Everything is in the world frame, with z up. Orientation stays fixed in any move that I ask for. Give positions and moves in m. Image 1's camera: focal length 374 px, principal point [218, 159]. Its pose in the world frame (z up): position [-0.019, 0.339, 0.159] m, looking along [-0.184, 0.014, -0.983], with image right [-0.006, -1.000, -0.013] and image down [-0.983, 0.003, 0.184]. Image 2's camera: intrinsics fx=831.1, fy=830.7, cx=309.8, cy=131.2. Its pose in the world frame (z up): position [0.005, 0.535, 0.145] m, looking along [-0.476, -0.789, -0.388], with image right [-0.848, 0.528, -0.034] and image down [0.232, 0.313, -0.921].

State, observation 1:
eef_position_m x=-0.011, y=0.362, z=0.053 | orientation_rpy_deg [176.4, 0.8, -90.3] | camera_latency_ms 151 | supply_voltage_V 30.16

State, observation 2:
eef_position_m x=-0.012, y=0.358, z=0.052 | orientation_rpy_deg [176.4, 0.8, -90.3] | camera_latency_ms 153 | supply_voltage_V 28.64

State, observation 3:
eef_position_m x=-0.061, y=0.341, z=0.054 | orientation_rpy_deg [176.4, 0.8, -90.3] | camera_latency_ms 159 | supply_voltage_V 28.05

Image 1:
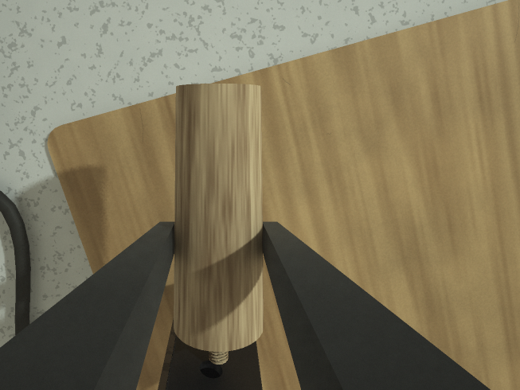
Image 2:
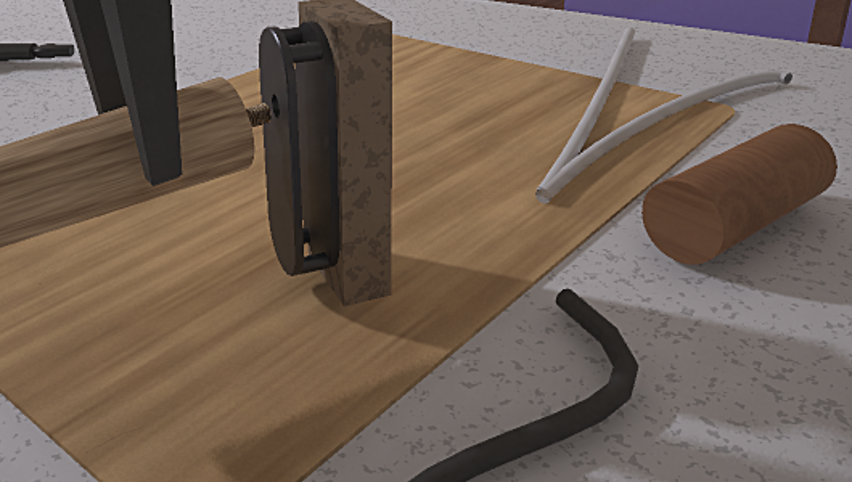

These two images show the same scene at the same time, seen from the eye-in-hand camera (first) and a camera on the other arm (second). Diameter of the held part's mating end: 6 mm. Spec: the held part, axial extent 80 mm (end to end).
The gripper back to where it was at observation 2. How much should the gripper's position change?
x=0.049, y=0.017, z=-0.002
